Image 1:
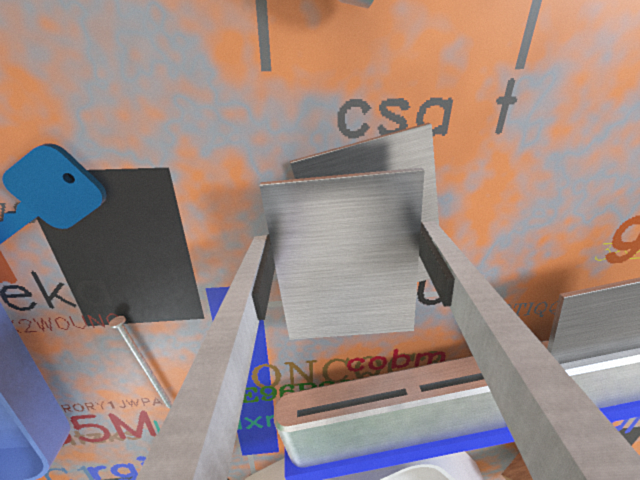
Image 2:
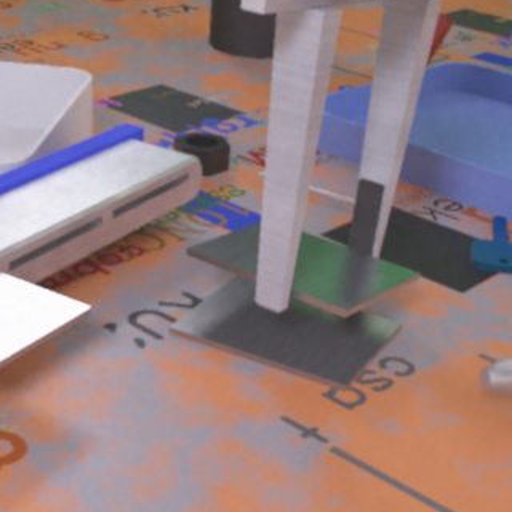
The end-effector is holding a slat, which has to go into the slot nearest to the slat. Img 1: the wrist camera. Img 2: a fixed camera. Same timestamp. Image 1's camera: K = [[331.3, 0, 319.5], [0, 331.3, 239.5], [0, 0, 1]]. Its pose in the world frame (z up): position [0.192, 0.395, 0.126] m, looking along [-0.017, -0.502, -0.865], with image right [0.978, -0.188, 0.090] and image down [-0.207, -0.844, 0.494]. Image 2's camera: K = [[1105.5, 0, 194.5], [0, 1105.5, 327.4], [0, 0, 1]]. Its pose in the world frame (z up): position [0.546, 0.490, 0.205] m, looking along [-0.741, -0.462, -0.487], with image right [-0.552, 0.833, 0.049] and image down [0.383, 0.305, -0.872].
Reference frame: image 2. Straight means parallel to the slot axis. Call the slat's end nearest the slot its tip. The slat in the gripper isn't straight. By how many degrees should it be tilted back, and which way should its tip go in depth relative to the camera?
5°, tip toward the camera
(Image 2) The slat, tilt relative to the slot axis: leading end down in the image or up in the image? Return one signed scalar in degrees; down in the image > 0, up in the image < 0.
-3
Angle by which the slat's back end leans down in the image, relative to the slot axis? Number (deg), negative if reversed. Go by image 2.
3
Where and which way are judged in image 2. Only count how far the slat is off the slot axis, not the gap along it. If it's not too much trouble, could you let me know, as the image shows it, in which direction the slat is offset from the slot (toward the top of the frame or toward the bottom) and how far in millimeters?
Toward the bottom of the frame, 7 mm
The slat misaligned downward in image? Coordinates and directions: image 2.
Yes
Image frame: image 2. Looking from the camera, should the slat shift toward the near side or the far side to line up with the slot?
Far side
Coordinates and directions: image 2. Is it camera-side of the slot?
Yes.
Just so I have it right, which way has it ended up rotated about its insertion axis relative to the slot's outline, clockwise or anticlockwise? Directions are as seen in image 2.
Clockwise
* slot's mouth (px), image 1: [351, 402]
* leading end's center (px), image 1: [351, 333]
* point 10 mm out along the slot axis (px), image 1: [348, 390]
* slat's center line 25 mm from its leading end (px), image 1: [348, 288]
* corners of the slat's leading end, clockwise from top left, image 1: [290, 335], [412, 326], [413, 331], [289, 339]
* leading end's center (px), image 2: [228, 235]
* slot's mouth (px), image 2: [152, 194]
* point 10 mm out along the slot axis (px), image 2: [172, 200]
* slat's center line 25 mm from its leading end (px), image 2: [279, 255]
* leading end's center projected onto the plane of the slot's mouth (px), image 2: [143, 209]
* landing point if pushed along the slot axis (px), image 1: [362, 392]
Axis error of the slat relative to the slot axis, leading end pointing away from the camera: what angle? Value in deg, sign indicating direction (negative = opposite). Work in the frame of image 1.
0
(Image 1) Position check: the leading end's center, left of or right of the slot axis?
right
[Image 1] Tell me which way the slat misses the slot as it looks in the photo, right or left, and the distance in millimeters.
Right, 7 millimeters
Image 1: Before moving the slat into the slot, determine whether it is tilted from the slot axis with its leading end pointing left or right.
left
